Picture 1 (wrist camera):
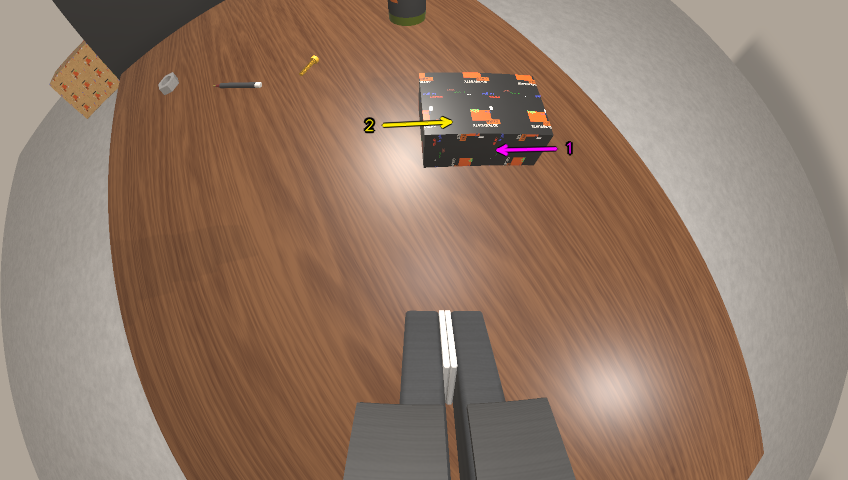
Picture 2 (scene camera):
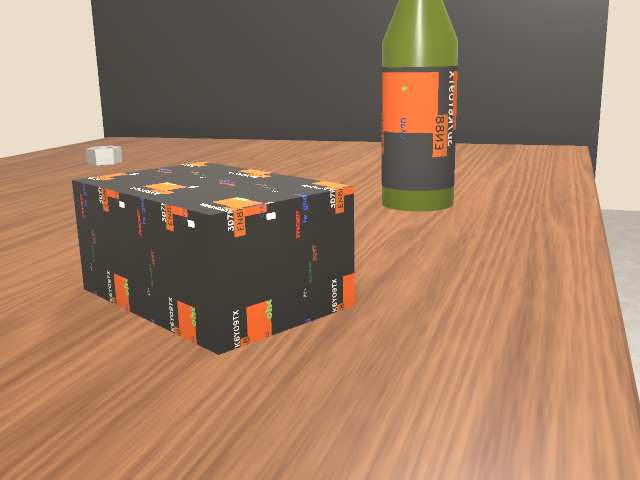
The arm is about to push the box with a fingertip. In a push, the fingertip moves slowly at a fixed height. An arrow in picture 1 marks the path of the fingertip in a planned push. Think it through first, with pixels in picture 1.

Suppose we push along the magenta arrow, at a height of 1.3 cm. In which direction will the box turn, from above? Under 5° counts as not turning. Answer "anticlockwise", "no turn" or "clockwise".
Center of mass: (480, 118)
Path: (555, 148) to (498, 150)
Looking along the push, its line passes 2.9 cm left of the center of mass.
Pushing on the left turns it clockwise.
Answer: clockwise
